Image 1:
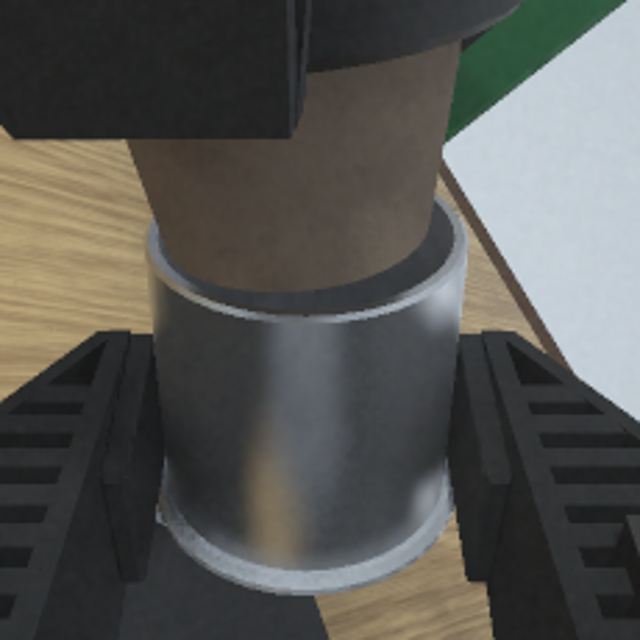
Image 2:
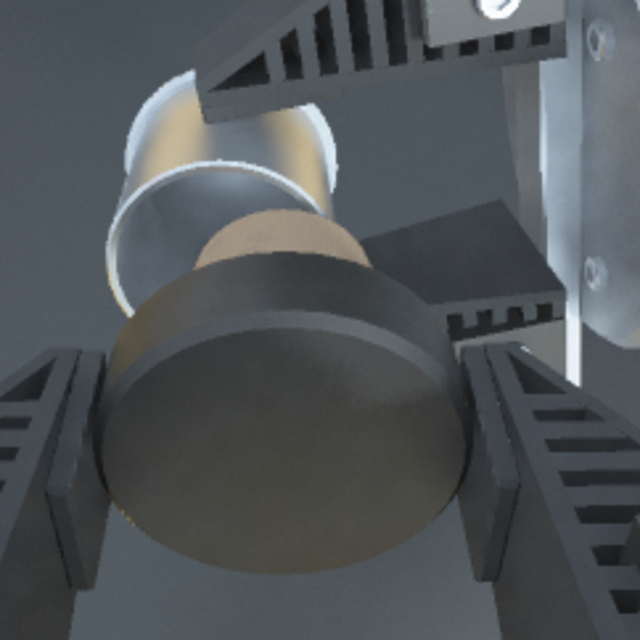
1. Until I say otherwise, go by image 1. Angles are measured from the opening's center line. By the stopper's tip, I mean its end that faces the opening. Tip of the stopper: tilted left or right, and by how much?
Right by 4°
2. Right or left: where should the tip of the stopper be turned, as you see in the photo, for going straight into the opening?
left
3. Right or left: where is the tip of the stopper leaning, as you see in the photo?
right
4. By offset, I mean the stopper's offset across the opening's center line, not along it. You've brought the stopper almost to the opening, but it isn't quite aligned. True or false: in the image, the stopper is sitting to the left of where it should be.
True
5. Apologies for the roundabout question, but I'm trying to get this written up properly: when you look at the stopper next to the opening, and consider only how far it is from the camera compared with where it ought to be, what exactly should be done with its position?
Move it farther from the camera
